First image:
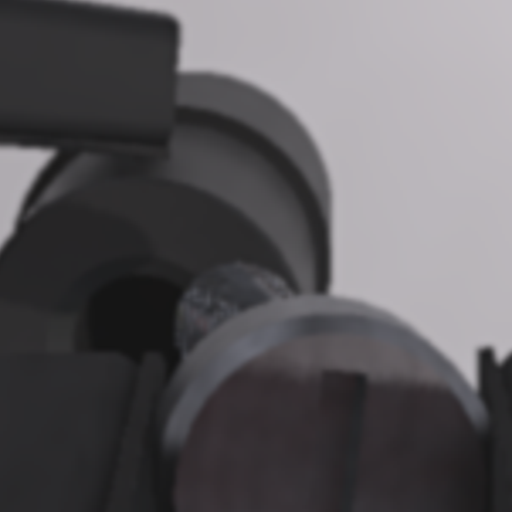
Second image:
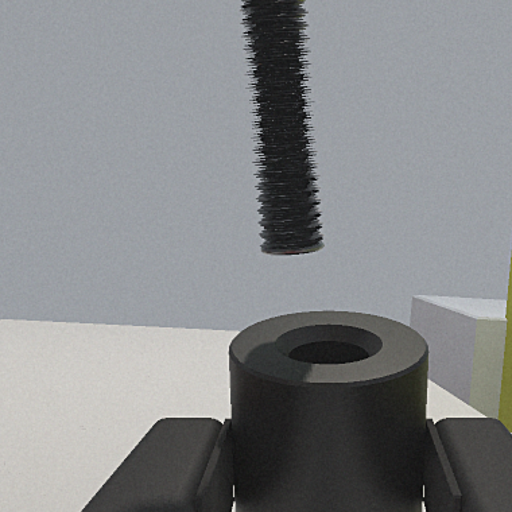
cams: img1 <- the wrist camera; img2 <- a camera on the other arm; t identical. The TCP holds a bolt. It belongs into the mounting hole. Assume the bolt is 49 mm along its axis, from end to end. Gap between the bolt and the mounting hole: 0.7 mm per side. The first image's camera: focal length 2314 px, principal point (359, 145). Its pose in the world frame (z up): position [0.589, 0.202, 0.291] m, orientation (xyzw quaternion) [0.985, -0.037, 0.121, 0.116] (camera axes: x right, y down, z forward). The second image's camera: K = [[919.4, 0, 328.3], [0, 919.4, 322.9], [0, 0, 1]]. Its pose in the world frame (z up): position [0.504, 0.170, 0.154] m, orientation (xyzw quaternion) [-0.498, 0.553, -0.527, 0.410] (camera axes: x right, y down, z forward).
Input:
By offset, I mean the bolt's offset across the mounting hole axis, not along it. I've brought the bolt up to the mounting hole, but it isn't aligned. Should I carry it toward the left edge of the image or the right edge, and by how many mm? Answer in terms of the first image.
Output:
The left edge, 7.1 mm
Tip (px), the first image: (236, 322)
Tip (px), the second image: (292, 250)
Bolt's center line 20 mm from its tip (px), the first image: (266, 374)
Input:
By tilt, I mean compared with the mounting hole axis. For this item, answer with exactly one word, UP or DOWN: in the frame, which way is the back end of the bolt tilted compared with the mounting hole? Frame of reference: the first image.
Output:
UP
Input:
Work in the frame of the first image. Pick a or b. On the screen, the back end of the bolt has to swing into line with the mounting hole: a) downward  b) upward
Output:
a
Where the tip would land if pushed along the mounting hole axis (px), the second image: (293, 323)
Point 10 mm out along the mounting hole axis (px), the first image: (126, 380)
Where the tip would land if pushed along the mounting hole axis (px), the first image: (241, 294)
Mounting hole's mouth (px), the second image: (328, 343)
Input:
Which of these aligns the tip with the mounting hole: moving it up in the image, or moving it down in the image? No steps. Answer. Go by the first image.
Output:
Down
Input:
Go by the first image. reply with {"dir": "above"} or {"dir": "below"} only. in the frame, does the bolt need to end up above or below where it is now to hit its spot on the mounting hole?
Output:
{"dir": "below"}
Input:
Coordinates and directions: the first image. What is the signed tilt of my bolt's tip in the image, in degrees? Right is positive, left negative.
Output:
-7°
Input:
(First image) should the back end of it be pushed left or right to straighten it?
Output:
left
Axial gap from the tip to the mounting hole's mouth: 9.4 mm
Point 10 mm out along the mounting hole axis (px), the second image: (328, 261)
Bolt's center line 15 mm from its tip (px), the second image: (282, 123)
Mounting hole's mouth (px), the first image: (139, 346)
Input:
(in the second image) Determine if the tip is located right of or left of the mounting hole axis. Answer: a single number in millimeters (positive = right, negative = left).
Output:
-4.2
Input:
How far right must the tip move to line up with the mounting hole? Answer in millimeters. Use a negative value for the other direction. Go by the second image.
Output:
+4.2
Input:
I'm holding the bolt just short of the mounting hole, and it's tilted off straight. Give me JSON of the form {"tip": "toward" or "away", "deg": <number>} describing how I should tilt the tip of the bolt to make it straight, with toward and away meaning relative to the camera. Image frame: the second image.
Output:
{"tip": "away", "deg": 7}
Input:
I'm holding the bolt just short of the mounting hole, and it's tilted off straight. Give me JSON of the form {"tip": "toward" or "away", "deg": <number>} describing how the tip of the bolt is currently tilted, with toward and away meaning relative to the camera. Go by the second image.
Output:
{"tip": "toward", "deg": 7}
